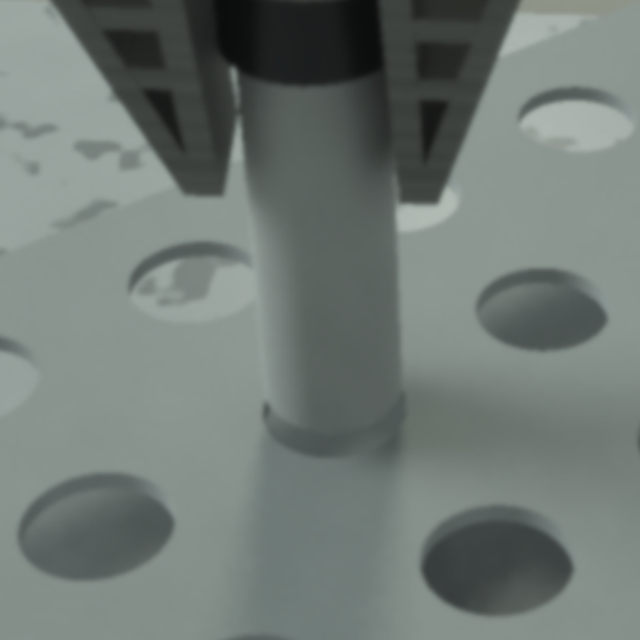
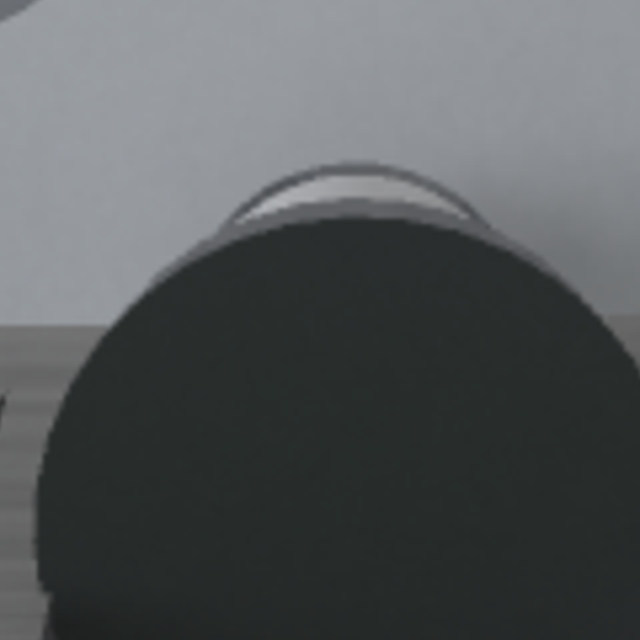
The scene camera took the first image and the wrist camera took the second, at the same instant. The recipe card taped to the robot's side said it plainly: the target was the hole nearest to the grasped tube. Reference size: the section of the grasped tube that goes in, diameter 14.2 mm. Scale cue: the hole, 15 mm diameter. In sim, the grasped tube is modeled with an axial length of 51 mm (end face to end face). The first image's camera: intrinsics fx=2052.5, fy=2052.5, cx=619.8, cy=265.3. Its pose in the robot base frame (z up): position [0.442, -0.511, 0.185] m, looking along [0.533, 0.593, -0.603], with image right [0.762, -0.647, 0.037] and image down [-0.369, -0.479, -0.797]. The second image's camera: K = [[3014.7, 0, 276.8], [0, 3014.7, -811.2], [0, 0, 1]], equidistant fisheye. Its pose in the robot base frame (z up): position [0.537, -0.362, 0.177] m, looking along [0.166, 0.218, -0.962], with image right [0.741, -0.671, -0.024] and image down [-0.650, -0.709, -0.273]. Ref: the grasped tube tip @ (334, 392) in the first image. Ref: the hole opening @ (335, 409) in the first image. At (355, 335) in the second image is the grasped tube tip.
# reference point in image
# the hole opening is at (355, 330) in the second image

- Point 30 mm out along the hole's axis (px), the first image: (320, 171)
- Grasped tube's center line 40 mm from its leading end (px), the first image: (313, 60)
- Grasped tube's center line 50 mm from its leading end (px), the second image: (358, 525)
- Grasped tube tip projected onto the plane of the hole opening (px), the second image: (355, 330)
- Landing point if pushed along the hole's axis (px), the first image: (335, 409)
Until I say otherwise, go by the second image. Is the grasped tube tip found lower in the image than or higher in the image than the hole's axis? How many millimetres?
0.0 mm
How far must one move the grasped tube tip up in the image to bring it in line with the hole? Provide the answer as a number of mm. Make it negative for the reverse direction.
0.0
